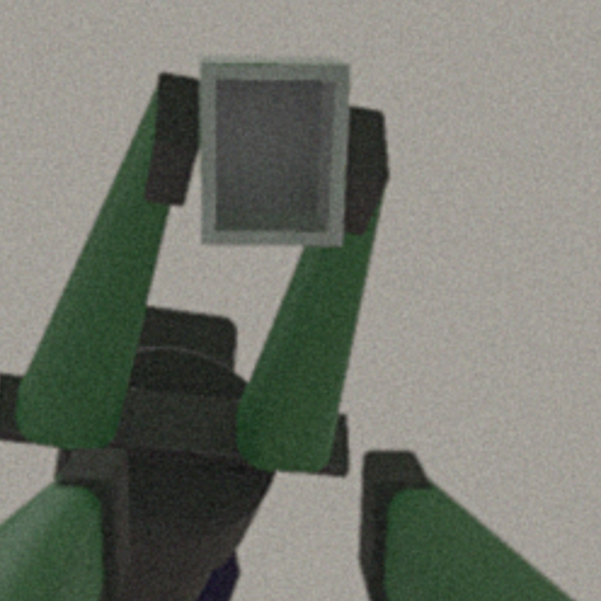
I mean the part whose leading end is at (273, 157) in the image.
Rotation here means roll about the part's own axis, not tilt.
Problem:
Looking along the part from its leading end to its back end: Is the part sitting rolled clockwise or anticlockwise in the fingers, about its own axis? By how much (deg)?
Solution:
9° anticlockwise
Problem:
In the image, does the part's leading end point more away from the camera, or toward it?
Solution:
Toward
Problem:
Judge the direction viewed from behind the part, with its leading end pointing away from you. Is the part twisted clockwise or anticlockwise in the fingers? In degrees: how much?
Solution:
9° clockwise
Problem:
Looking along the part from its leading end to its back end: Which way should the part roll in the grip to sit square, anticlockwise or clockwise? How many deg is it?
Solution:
9° clockwise
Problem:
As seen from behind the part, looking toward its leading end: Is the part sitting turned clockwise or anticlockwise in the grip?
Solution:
Clockwise
